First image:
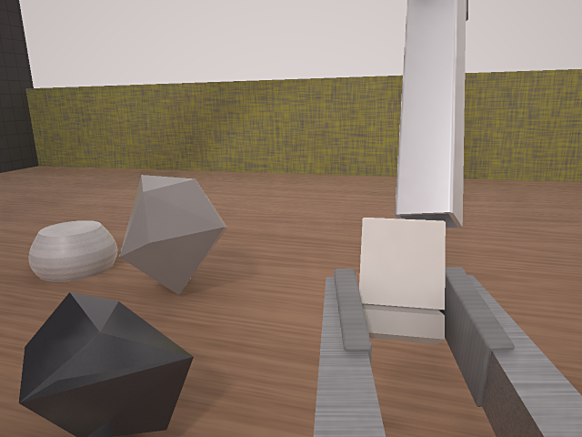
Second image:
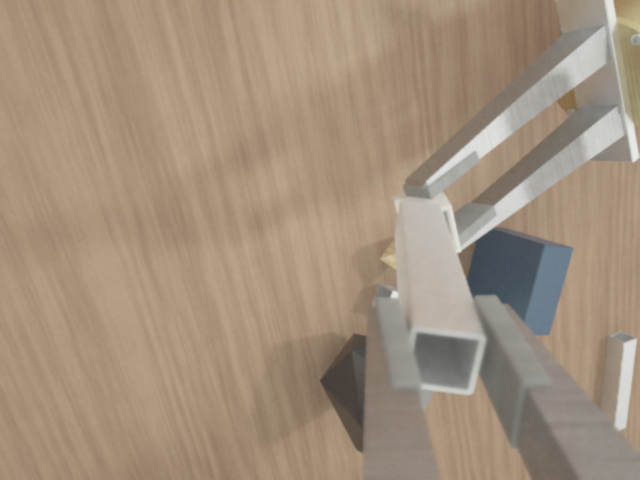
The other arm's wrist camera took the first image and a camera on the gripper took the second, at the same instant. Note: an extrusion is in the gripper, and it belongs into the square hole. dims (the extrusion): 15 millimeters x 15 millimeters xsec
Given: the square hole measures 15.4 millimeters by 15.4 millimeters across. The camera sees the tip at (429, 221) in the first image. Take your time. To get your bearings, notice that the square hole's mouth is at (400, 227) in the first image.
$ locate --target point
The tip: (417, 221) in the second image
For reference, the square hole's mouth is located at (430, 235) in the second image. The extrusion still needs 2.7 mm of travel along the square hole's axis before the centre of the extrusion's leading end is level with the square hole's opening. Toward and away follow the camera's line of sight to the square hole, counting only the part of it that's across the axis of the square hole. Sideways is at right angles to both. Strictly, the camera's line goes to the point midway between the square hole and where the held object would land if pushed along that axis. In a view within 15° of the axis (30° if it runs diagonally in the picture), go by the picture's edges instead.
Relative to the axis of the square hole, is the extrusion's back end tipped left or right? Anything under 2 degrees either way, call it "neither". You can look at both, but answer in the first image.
neither

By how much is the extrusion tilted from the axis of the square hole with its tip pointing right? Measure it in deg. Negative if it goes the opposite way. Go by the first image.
-1

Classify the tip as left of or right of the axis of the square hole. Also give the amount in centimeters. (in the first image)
Right, 0.74 cm

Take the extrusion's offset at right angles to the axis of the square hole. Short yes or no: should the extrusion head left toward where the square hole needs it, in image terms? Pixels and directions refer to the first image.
Yes

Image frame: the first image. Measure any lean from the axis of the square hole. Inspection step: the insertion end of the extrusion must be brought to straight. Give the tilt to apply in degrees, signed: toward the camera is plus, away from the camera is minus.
-4°

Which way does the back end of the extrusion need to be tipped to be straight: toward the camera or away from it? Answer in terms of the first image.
The back end needs to be tipped toward the camera.

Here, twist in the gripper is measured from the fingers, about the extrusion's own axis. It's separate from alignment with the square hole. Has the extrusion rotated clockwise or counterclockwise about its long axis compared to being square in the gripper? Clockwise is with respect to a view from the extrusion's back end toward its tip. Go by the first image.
Clockwise

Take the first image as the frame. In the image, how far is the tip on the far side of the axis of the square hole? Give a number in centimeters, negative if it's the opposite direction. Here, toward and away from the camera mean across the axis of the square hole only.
0.43

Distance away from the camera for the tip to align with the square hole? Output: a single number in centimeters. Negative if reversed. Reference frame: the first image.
-0.43

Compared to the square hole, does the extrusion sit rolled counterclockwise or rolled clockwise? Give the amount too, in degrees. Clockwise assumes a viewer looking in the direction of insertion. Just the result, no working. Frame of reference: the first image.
Clockwise, 21 degrees

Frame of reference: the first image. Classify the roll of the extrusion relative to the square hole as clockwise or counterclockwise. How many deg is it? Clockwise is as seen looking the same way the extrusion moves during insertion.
Clockwise, 21 degrees
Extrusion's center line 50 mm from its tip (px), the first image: (434, 62)
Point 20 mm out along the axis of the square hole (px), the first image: (402, 155)
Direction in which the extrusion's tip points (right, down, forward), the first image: [-0.12, 0.96, -0.27]
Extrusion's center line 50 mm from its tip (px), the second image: (428, 283)
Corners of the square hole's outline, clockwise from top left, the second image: (405, 222), (446, 211), (454, 248), (414, 258)
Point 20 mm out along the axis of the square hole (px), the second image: (439, 257)
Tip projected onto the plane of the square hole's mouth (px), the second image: (416, 219)
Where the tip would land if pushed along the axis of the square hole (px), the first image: (428, 231)
